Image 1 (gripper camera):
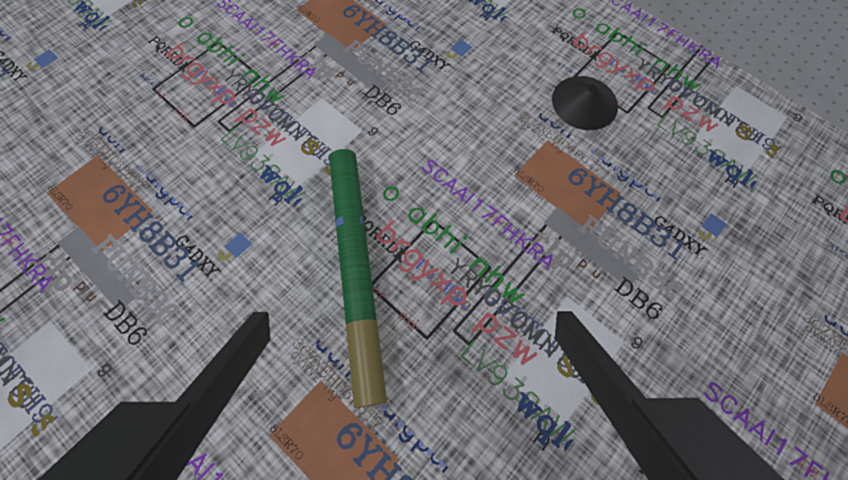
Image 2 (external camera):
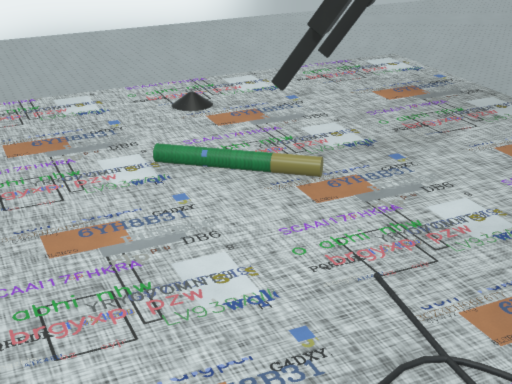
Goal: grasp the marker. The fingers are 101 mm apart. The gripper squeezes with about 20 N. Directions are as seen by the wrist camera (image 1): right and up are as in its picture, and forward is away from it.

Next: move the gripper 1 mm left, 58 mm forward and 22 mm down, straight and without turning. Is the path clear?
Yes.
